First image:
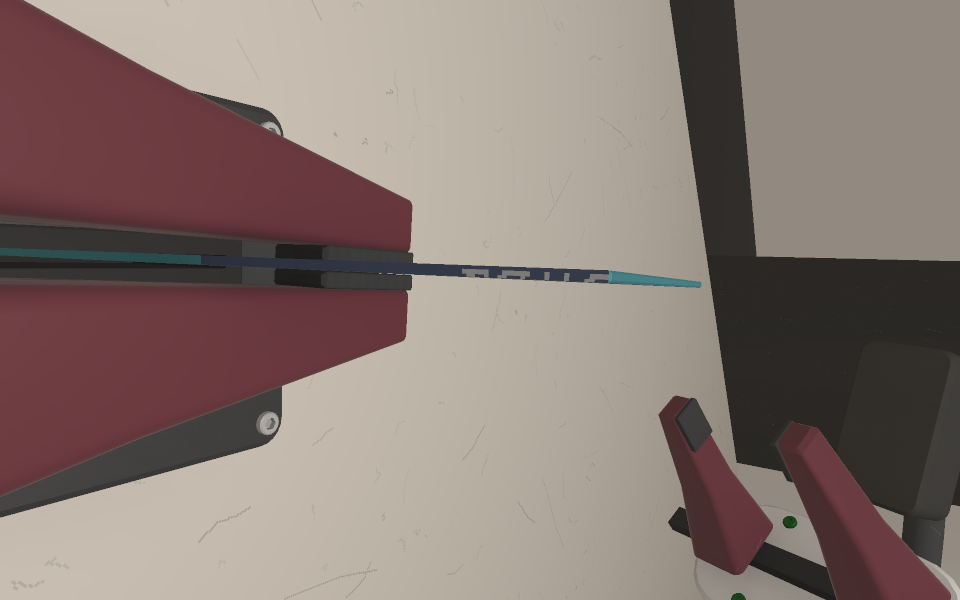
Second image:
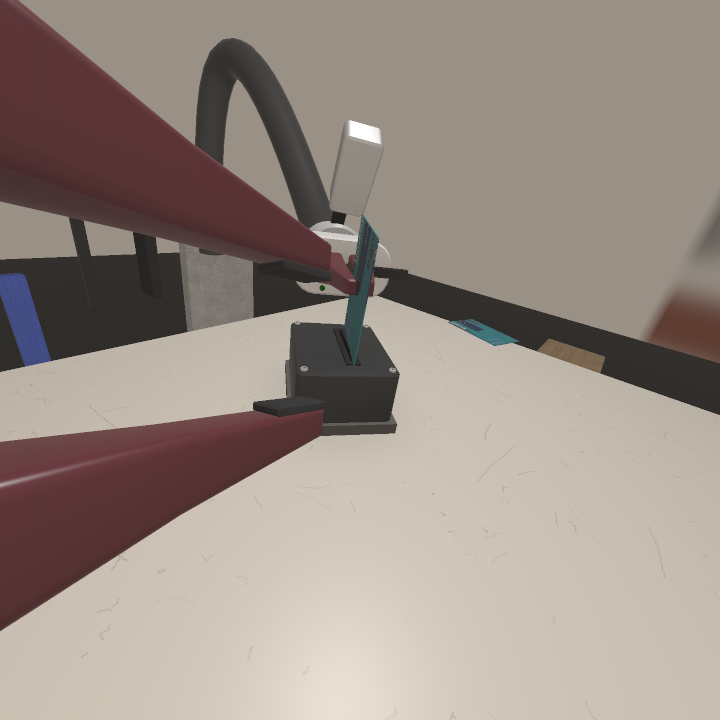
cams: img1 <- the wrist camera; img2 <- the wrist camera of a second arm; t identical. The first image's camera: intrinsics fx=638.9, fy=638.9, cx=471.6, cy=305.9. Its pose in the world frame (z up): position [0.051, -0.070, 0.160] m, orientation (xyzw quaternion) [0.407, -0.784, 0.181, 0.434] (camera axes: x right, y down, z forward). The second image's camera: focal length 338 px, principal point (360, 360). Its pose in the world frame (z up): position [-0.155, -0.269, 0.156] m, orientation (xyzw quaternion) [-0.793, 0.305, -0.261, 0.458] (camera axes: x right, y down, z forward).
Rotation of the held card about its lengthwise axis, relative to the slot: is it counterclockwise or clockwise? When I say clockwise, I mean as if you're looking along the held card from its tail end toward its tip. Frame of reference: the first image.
clockwise
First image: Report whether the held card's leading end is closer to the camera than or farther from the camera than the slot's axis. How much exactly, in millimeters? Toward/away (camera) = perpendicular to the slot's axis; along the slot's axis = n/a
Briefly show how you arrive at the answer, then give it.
The first image: tip at (141, 259), slot at (72, 260)
The second image: tip at (348, 344), slot at (345, 344)
Let g be the gap along the axis, d the offset away from the first image's camera, and s the offset downward in the first image
s ≈ -0.8 mm
In the first image it looks 9.8 mm out along the axis: 0.4 g + 0.91 d + 0.01 s = 9.8
In the second image it looks 0.0 mm out along the axis: 0.91 g - 0.4 d - 0.07 s = 0.0
Solving: g = 3.9 mm, d = 9.1 mm
Final answer: 9.1 mm farther
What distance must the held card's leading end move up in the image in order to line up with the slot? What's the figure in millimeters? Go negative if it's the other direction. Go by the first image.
-0.8
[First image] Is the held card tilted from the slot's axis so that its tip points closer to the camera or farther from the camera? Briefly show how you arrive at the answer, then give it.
If it were straight, the held card would be seen about 29° from end-on
It's seen about 37° from end-on
Its tail end leans 37 - 29 = 8° farther from the camera, so its tip points closer to the camera
Final answer: closer
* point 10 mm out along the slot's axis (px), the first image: (103, 262)
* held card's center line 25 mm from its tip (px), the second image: (354, 314)
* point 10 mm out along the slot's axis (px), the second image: (347, 332)
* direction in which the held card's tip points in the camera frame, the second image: [-0.16, 0.81, 0.56]
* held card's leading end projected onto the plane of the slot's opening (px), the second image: (348, 349)
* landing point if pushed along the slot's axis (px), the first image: (129, 258)
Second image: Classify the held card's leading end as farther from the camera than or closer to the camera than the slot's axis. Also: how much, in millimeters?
8.7 mm closer
